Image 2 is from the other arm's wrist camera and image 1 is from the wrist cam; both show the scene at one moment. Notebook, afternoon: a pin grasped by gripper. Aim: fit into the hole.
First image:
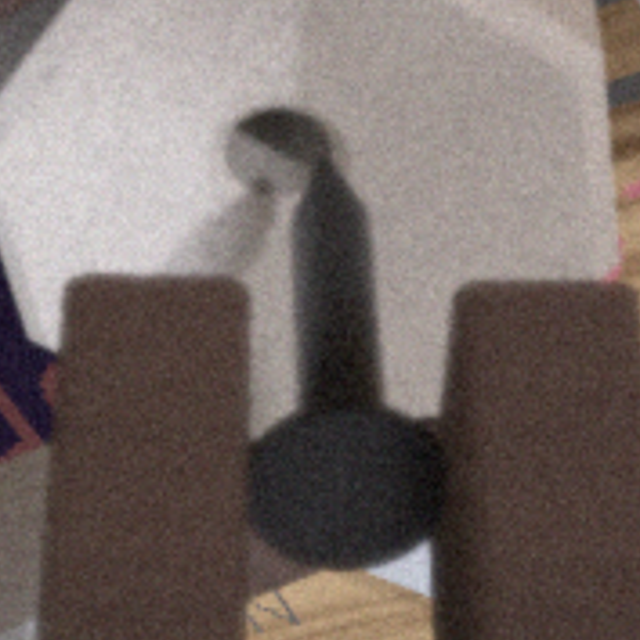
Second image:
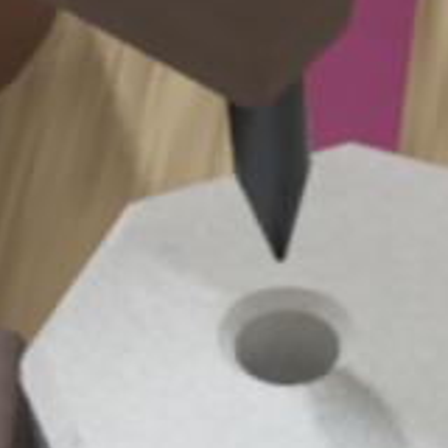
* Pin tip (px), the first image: (326, 161)
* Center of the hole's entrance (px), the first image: (278, 163)
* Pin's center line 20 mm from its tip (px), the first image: (338, 361)
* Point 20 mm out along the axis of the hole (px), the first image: (278, 383)
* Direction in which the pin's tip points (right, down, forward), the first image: [-0.02, -0.66, 0.75]
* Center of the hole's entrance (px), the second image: (287, 335)
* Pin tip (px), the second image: (280, 258)
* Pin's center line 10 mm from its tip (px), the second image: (268, 121)
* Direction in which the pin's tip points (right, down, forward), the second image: [0.07, 0.67, 0.74]
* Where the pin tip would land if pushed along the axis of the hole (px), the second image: (280, 293)
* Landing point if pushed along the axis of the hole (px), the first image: (326, 132)

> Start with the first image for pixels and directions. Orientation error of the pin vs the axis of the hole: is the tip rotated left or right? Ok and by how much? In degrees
1° left

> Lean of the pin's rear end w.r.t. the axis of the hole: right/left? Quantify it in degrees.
1° right

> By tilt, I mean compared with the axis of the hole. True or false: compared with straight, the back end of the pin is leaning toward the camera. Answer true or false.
true

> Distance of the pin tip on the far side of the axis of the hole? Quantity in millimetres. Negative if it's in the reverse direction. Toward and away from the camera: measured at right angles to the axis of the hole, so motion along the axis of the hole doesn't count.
-2.3

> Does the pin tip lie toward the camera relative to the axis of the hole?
Yes
